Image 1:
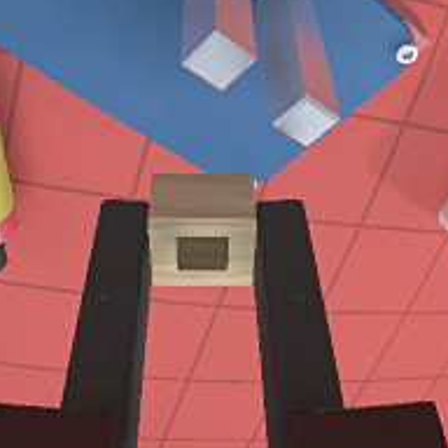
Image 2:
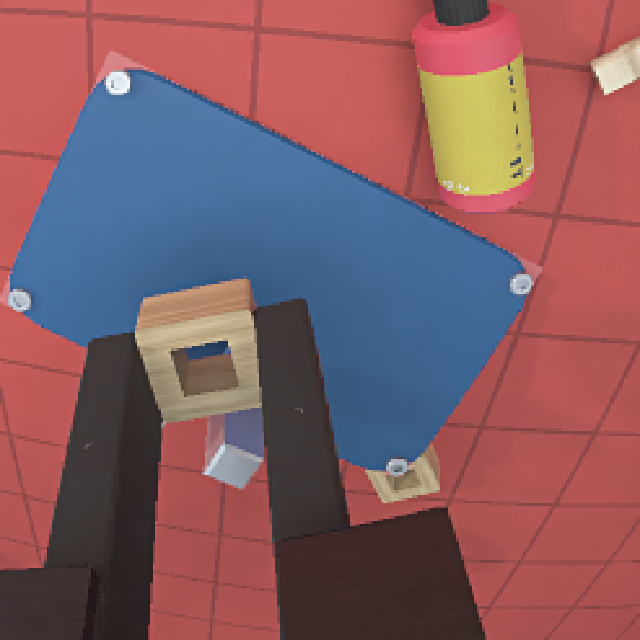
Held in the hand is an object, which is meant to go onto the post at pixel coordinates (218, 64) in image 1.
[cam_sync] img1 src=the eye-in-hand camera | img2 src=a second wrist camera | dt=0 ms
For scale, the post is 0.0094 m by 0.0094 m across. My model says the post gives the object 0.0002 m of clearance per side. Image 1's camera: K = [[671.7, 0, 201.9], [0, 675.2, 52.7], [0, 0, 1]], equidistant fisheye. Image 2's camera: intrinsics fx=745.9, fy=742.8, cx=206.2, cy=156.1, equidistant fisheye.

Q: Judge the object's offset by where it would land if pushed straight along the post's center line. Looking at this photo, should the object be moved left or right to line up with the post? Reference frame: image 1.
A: It should be moved right.

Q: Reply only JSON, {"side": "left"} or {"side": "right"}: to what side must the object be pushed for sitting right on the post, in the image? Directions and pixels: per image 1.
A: {"side": "right"}
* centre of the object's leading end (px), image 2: (207, 333)

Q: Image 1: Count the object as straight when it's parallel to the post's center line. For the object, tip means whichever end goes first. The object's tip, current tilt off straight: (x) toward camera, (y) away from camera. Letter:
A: y

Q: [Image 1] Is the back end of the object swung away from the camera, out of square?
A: No
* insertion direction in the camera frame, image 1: [0.00, -0.58, 0.81]
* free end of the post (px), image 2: (233, 469)

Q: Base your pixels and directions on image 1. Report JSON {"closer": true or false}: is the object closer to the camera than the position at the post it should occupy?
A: {"closer": false}

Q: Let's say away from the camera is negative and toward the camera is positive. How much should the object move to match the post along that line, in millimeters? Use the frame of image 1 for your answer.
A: +33.6 mm
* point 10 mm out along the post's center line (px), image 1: (220, 102)
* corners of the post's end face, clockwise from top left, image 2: (225, 448), (259, 462), (241, 488), (208, 475)
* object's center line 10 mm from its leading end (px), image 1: (202, 246)
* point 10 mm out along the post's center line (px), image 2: (232, 498)
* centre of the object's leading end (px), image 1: (202, 209)
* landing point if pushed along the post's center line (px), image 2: (208, 325)
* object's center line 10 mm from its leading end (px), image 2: (205, 362)
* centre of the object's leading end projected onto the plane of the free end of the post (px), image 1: (202, 196)

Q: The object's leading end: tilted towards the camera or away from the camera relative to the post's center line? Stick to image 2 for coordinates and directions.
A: towards

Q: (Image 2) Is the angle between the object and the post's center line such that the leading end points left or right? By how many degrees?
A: left, 1.0 deg
